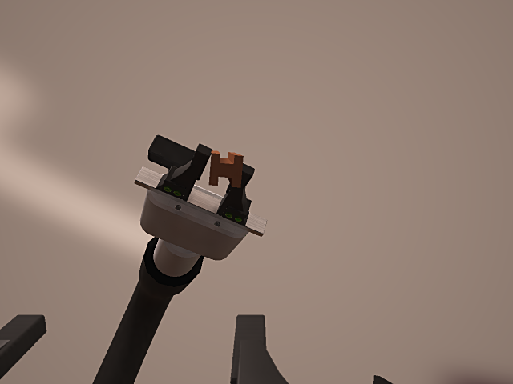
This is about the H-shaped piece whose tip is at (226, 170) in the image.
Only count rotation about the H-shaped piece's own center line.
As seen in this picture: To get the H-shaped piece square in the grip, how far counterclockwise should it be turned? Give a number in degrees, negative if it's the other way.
-19
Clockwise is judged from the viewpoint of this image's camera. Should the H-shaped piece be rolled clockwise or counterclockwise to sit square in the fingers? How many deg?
clockwise, 19 degrees
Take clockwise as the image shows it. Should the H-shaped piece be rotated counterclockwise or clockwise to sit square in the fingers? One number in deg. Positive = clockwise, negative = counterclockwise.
19
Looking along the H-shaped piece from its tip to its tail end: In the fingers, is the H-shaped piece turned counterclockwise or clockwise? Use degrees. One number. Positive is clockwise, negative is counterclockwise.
-19
